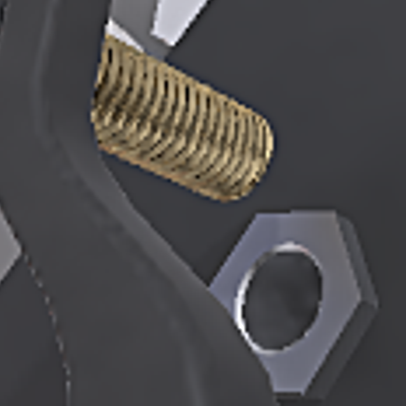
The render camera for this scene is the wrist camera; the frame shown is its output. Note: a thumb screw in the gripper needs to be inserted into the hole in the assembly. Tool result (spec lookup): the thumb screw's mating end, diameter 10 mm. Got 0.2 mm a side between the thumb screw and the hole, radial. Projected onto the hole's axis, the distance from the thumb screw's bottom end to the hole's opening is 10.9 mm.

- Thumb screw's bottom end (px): x=239, y=157
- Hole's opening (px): x=279, y=297
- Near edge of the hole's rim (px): x=312, y=317
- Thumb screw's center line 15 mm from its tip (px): x=146, y=111
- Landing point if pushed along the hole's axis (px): x=290, y=188
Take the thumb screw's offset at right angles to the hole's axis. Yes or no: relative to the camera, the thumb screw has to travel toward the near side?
Yes
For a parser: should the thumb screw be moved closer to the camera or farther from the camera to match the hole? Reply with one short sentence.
It should be moved closer to the camera.
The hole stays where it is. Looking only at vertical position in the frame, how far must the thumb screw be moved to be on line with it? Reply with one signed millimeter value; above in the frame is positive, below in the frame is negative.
-10 mm
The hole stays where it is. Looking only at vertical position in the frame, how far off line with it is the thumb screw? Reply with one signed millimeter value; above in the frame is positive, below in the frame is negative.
+10 mm
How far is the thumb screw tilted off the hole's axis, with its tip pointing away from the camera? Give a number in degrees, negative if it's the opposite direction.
-5
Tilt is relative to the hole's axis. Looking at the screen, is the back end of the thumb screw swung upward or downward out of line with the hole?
downward
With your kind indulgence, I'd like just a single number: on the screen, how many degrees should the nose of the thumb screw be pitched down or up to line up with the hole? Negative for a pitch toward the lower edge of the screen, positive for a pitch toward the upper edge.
-4°
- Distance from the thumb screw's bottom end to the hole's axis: 12 mm
